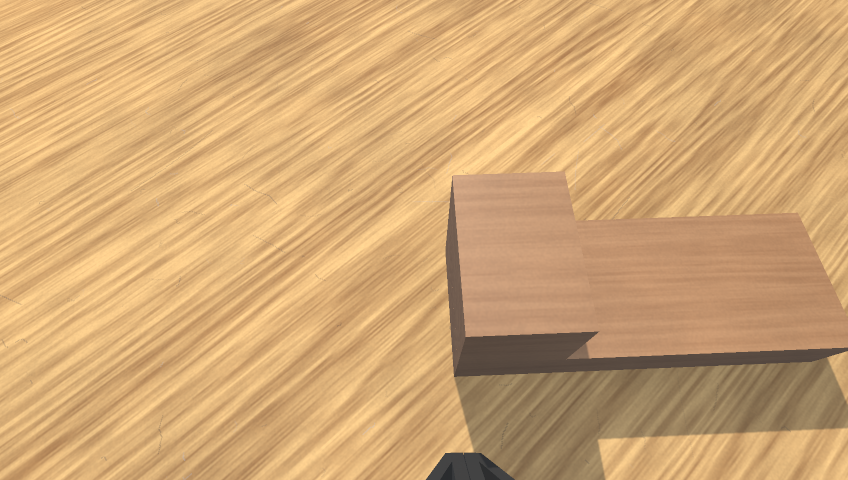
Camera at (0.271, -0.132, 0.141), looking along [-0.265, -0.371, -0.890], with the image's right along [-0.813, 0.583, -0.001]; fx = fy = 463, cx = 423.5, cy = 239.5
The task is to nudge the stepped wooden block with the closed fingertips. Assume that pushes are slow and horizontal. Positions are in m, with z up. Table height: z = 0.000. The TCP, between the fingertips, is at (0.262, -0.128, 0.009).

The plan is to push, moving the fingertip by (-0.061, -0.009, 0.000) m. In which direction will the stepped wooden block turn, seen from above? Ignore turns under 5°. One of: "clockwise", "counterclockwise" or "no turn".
no turn

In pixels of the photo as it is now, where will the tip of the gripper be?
(608, 306)

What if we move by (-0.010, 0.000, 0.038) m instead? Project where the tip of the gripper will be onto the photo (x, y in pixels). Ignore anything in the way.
(518, 428)
